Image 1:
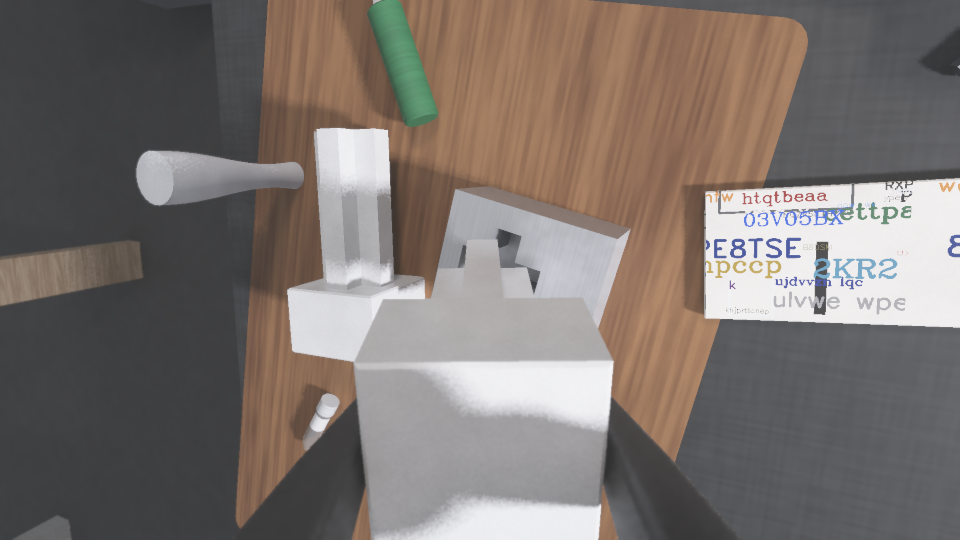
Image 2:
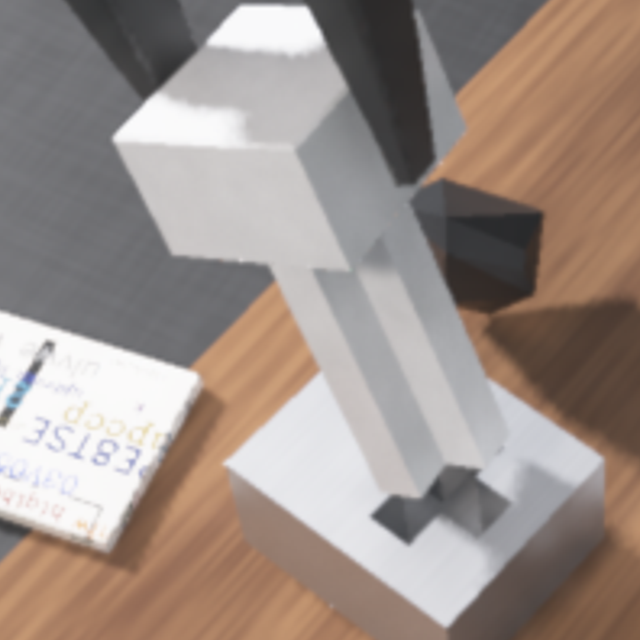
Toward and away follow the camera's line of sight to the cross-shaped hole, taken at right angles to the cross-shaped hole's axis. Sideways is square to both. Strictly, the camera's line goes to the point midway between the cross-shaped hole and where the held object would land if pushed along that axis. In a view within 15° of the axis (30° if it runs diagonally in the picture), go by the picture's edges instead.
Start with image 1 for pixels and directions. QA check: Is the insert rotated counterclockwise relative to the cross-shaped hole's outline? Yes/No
Yes
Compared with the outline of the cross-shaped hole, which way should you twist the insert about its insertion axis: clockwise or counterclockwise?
Twist it clockwise.
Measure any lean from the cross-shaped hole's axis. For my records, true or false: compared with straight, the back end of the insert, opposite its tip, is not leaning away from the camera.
True
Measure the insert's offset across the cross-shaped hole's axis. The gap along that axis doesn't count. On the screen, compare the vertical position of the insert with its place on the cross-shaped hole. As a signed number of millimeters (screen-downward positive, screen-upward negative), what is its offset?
+1.1 mm
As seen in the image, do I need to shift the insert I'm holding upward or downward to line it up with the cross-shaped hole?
upward
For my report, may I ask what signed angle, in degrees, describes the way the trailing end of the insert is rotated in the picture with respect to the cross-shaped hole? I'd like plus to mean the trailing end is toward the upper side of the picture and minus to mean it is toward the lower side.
-18°
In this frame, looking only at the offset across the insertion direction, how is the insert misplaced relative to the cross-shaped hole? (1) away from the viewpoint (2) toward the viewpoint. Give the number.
1
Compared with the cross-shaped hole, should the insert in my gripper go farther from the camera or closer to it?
It should go closer to the camera.
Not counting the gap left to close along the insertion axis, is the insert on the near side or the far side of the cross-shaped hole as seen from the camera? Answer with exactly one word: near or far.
far
